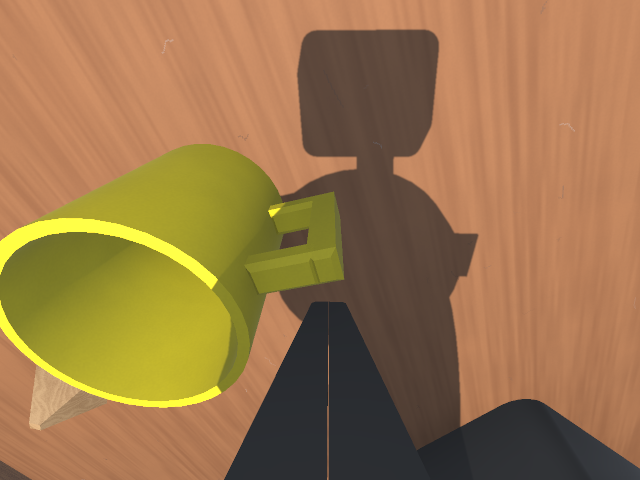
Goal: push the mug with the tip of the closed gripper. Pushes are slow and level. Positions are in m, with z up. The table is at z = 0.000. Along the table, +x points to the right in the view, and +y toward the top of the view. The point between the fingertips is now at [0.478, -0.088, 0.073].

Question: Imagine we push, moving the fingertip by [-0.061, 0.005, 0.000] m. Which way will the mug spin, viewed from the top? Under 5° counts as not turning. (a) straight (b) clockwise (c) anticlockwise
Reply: c

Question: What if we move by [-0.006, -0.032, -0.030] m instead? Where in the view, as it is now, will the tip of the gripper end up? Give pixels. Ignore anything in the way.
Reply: [313, 315]

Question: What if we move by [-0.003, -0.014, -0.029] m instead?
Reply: [320, 282]

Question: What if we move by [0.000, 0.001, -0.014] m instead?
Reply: [329, 274]

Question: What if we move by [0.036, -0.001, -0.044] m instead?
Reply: [415, 237]

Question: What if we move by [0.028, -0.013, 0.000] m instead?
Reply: [419, 341]

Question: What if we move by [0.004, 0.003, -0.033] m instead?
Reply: [340, 240]
